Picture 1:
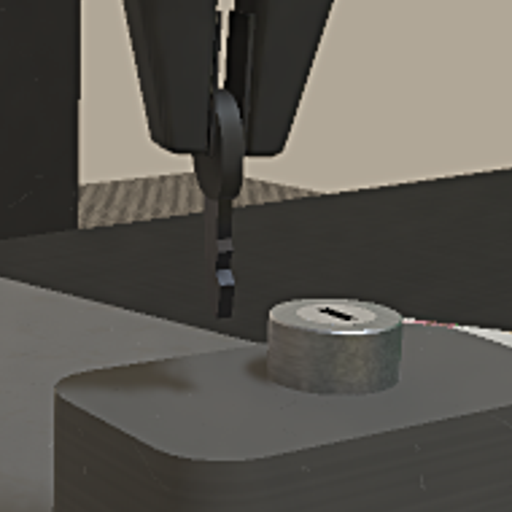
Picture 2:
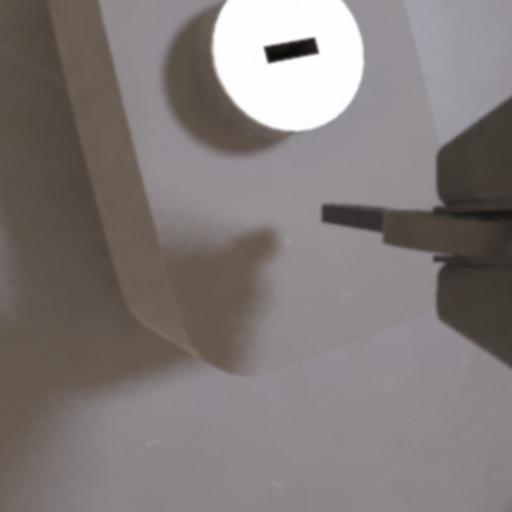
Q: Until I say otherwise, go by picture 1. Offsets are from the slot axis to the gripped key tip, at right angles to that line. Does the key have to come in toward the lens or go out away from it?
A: out
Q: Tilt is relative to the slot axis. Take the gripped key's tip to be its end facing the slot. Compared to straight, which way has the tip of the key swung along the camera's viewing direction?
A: Away from the camera
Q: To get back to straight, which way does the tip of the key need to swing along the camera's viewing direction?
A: Toward the camera
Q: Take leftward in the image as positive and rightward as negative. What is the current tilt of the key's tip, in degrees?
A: -3°
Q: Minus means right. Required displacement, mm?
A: -20 mm
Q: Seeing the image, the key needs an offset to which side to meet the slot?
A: The right
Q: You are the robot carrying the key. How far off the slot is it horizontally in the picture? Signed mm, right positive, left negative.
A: -20 mm
